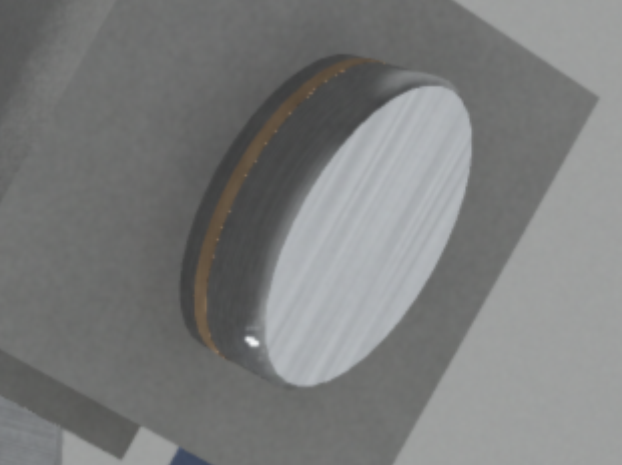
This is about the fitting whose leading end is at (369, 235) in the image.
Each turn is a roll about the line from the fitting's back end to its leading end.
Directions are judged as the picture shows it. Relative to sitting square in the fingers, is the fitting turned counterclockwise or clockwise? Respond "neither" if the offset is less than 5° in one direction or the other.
Clockwise
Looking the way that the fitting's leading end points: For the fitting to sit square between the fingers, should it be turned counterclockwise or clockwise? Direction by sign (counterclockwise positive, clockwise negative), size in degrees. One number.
-11
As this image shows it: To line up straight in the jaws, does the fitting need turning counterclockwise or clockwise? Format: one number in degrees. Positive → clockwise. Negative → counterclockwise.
-11
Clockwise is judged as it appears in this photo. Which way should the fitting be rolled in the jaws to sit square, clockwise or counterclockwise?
Counterclockwise
